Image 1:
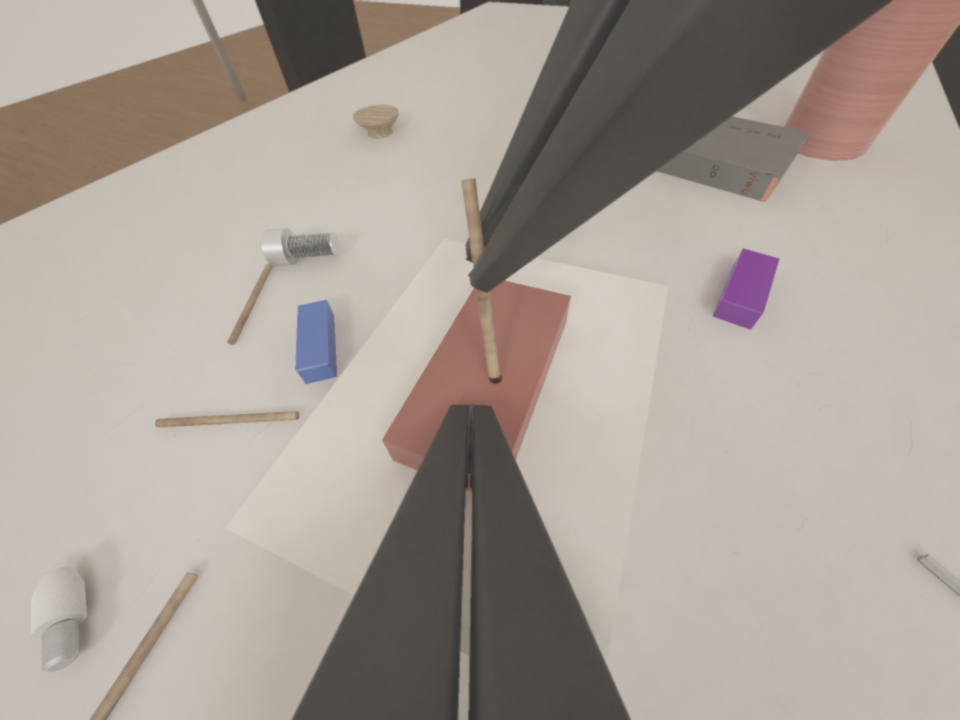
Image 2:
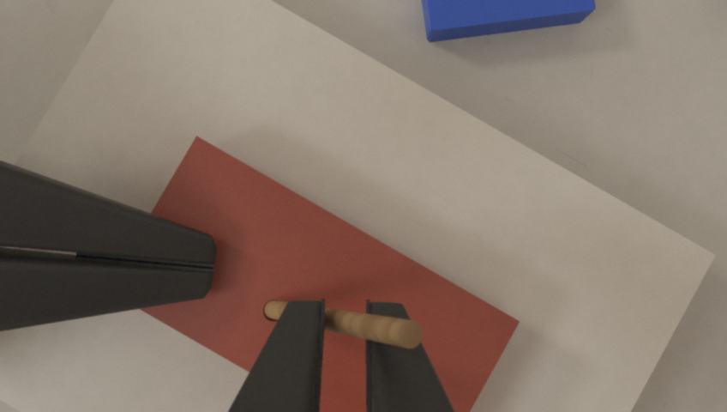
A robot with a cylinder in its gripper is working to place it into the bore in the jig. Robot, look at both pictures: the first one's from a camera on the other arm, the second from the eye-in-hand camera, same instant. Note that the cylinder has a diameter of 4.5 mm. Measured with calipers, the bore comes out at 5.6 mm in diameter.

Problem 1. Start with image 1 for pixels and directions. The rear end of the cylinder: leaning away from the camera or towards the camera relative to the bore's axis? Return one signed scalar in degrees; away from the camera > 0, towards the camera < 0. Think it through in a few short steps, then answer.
If it were straight, the cylinder would be seen about 35° from end-on
It's seen about 59° from end-on
Its rear end leans 59 - 35 = 24° away from the camera, so its tip points towards the camera
So: 24
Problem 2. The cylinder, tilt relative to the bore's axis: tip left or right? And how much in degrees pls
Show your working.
Tip at [494, 375]
50 mm back along its center line: [477, 247]
If it were straight, that would be at [490, 276]
The difference has a component of 13.5 px left
At about 3.19 px/mm, that's 13.5 / 3.19 = 4.2 mm
Its rear end leans asin(4.2 / 50) = 5° that way, so its tip points right
So: 5 degrees right
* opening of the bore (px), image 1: [495, 378]
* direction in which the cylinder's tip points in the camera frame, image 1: [0.13, 0.88, 0.46]
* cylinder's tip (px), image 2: [273, 309]
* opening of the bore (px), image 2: [273, 310]
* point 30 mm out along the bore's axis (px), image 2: [259, 324]
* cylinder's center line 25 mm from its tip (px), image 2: [308, 315]
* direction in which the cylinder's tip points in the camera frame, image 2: [-0.43, 0.07, 0.90]
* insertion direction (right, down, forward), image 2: [-0.02, 0.05, 1.00]
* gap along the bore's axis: 2.2 mm
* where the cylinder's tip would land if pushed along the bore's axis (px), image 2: [273, 308]
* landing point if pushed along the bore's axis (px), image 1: [494, 378]
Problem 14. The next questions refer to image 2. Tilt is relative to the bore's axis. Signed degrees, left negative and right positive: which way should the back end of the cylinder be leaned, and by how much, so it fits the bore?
-24°
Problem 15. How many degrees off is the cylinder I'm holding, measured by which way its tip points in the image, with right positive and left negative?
-24°
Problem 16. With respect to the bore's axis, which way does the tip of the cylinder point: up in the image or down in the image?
down
